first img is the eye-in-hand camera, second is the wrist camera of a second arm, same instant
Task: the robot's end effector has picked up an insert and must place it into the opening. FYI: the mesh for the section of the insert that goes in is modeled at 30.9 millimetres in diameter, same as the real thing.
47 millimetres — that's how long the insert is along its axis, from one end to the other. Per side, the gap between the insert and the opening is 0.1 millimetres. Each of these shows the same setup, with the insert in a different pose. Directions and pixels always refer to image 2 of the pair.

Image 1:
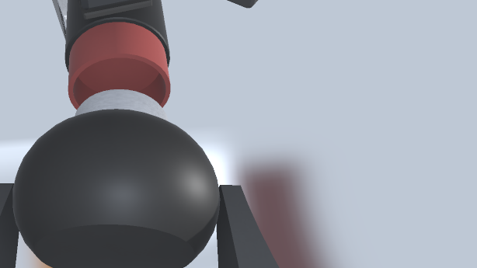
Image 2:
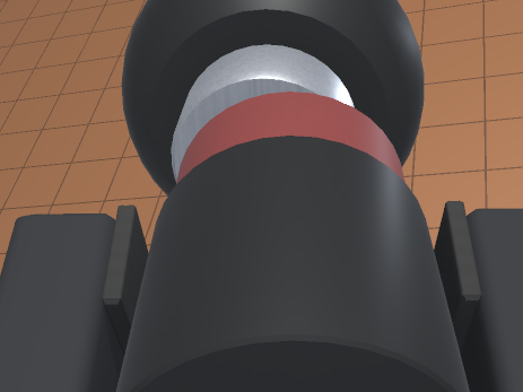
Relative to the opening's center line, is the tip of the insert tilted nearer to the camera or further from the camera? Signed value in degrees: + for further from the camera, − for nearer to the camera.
-4.7
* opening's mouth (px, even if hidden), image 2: (290, 197)
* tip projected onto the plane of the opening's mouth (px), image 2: (264, 197)
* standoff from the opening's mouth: 9 mm

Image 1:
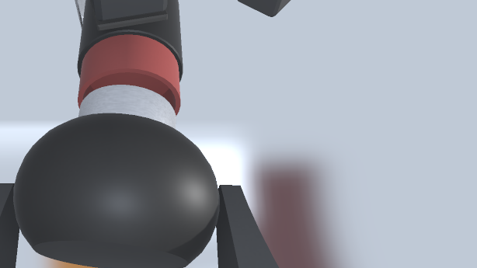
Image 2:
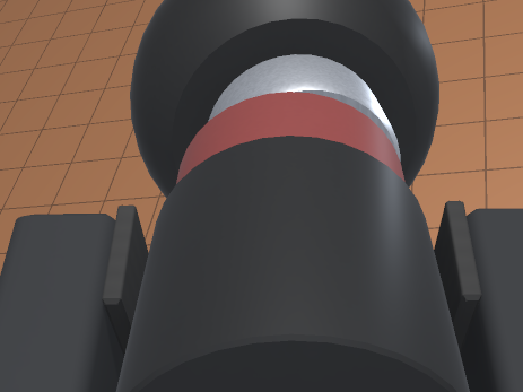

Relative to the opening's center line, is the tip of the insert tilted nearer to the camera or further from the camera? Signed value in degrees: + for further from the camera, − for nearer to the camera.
-4.4
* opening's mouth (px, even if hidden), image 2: (290, 197)
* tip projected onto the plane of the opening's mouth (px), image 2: (306, 197)
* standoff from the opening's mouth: 5 mm

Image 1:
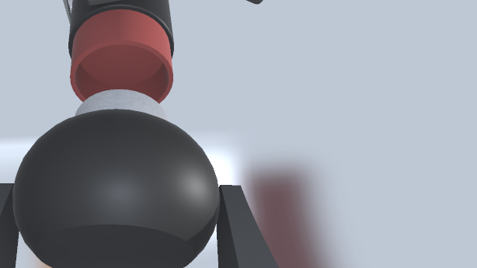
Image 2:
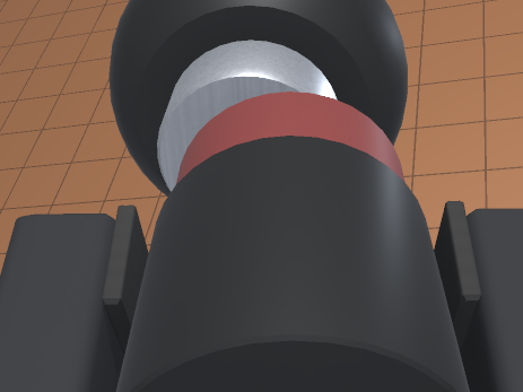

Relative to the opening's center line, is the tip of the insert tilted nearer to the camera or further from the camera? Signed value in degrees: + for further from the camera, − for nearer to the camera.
-2.6
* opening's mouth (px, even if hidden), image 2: (290, 197)
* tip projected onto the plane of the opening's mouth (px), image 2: (247, 200)
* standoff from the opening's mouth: 11 mm

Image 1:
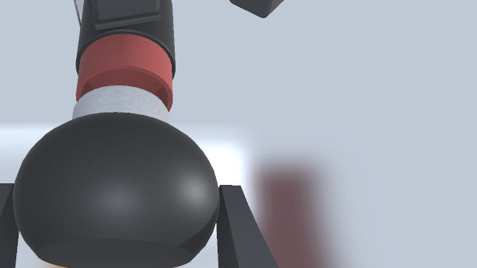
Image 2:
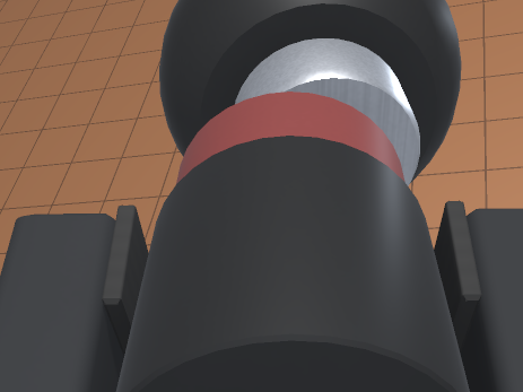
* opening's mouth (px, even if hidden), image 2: (290, 197)
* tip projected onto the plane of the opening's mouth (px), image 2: (331, 199)
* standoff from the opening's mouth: 11 mm

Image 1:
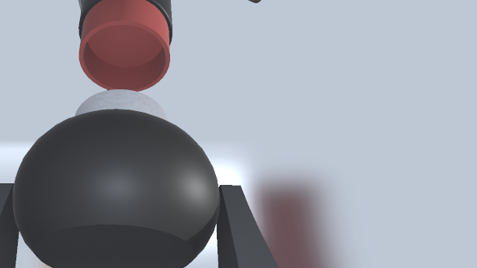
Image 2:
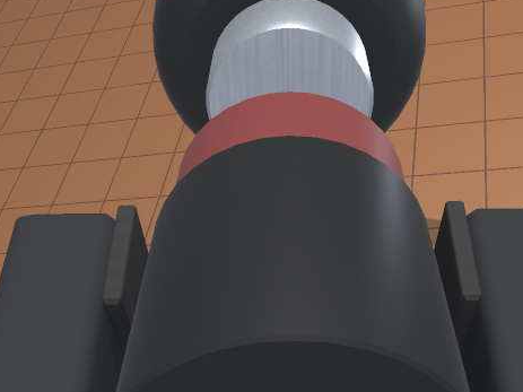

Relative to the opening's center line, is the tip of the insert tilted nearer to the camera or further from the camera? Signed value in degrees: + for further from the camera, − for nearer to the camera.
0.0
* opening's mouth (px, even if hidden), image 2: (290, 197)
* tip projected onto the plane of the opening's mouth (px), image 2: (290, 197)
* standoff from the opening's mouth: 29 mm
